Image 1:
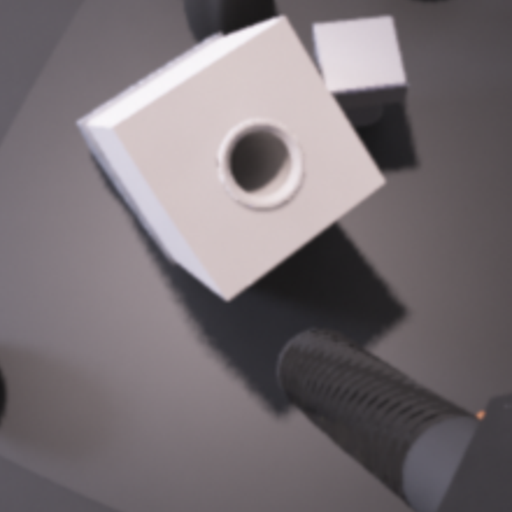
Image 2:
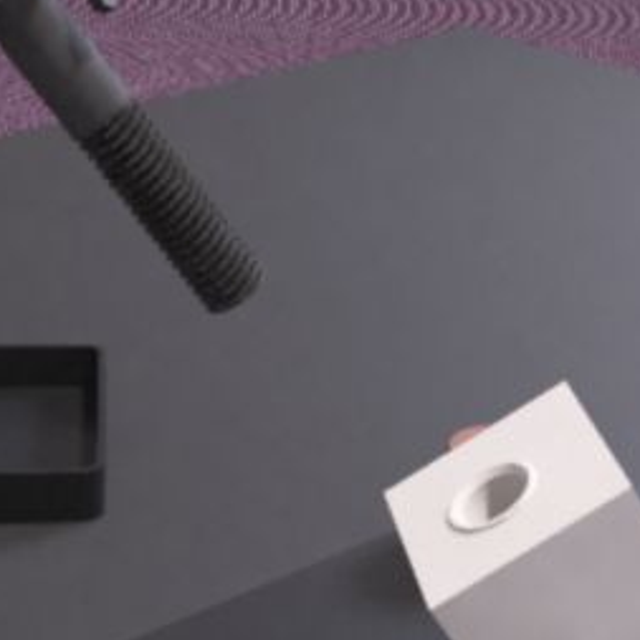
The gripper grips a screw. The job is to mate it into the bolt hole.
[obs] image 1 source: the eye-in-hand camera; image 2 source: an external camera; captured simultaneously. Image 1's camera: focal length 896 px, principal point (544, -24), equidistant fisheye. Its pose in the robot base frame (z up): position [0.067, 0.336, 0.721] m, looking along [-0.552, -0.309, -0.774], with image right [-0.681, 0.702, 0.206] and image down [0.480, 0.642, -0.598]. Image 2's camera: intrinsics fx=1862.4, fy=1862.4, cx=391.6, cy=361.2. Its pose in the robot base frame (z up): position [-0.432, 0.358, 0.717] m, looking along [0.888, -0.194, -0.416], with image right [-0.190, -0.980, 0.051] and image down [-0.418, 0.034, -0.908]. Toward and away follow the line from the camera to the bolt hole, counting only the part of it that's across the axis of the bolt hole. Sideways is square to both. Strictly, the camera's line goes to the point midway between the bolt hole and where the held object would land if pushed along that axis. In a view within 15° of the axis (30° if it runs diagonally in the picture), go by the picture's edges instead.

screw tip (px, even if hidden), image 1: (316, 368)
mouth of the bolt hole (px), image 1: (262, 163)
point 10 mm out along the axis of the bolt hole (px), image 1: (272, 165)
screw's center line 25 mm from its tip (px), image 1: (361, 403)
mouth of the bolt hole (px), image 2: (490, 493)
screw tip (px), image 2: (237, 291)
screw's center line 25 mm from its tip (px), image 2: (184, 223)
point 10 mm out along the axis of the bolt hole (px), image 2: (473, 468)
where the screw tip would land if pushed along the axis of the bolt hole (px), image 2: (378, 491)
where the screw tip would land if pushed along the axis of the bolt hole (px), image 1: (230, 304)

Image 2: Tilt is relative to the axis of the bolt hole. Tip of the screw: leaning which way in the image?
Right

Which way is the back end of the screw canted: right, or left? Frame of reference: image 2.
It's canted left.

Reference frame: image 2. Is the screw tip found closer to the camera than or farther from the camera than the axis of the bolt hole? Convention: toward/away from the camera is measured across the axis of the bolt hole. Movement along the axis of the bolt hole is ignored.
farther

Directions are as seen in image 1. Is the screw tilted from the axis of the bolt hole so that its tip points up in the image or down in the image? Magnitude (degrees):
1.7° up

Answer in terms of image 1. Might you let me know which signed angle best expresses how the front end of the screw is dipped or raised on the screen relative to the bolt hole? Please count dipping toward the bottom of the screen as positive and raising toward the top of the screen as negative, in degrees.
-1.7°
